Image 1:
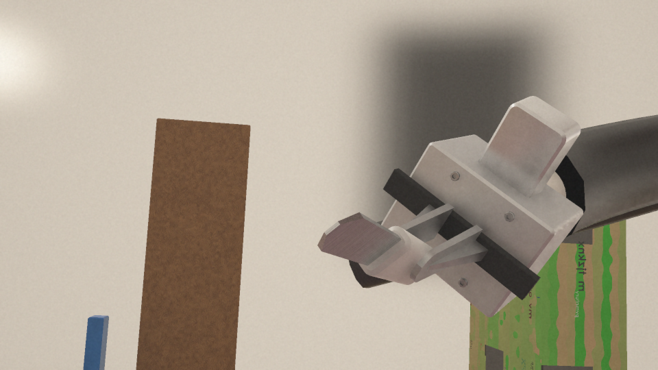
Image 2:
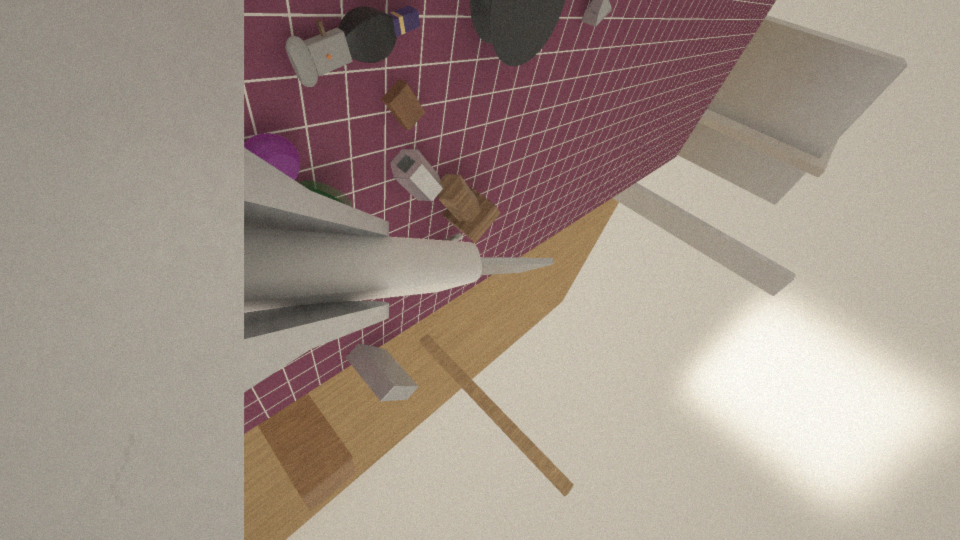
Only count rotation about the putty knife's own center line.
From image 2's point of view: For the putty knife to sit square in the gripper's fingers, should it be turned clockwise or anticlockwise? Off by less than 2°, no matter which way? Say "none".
clockwise
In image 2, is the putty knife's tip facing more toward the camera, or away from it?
away
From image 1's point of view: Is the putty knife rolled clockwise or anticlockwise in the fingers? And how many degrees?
clockwise, 13°
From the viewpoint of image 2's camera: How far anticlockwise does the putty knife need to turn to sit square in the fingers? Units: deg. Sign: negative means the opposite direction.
-13
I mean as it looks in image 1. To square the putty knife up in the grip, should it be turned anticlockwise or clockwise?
anticlockwise
